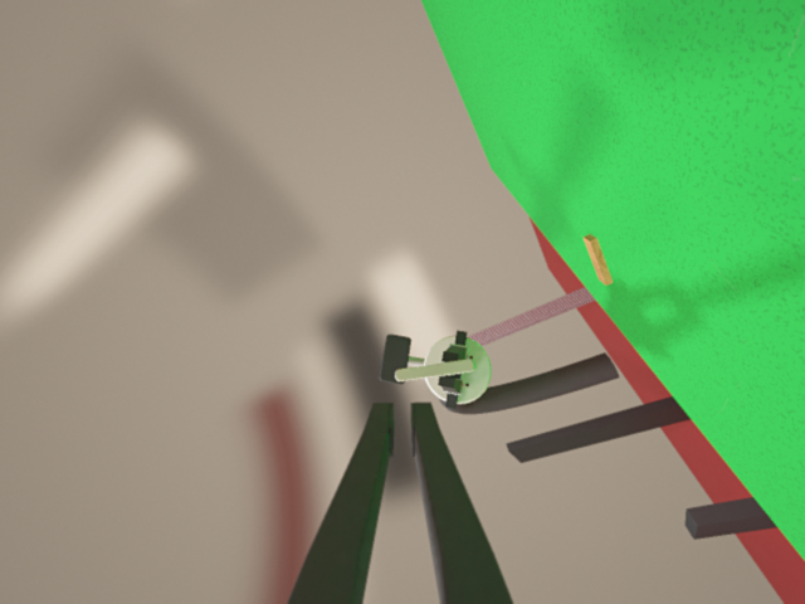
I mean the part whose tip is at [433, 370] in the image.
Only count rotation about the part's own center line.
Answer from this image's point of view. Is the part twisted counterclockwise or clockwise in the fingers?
Counterclockwise
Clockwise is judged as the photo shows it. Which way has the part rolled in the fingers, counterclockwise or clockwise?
Counterclockwise
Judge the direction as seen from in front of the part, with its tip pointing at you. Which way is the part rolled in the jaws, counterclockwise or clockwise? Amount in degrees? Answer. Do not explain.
Counterclockwise, 18.5 degrees
